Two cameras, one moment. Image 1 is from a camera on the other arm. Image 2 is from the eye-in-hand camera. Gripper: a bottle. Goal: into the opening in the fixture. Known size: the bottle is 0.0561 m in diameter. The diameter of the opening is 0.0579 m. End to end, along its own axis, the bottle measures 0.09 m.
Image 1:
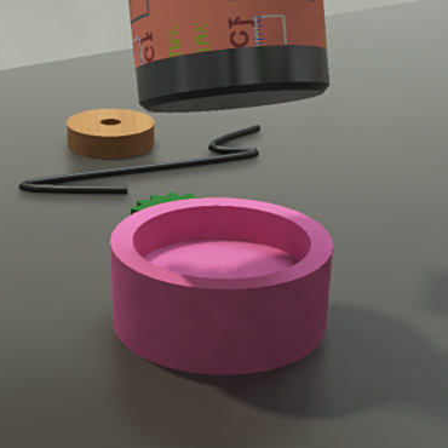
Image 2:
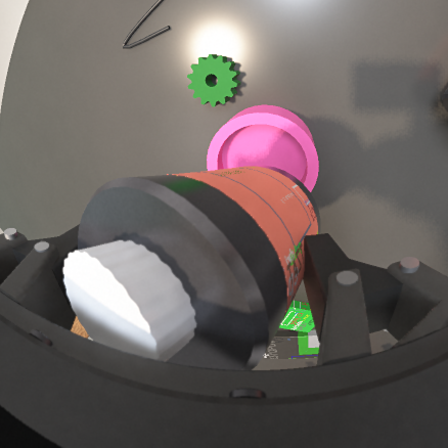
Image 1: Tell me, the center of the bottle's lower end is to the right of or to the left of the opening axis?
right
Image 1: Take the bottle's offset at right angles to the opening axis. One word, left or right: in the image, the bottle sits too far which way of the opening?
right
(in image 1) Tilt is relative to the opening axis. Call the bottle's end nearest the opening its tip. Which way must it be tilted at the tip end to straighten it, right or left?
left
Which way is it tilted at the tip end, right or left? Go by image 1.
right
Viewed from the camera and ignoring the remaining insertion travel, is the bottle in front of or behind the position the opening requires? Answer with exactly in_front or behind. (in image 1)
in_front
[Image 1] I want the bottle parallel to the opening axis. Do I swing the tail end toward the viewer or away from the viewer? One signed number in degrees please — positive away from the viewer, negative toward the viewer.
-22
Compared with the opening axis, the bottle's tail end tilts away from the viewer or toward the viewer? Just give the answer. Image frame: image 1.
away
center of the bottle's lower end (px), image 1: (234, 102)
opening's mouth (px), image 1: (221, 239)
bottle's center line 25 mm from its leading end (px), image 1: (226, 13)
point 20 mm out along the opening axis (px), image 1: (223, 180)
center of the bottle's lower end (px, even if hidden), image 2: (261, 222)
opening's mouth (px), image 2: (261, 168)
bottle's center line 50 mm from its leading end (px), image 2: (205, 260)
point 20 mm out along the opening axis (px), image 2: (257, 182)
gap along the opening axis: 48.0 mm
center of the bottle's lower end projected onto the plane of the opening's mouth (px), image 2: (270, 179)
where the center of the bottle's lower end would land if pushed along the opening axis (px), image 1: (230, 251)
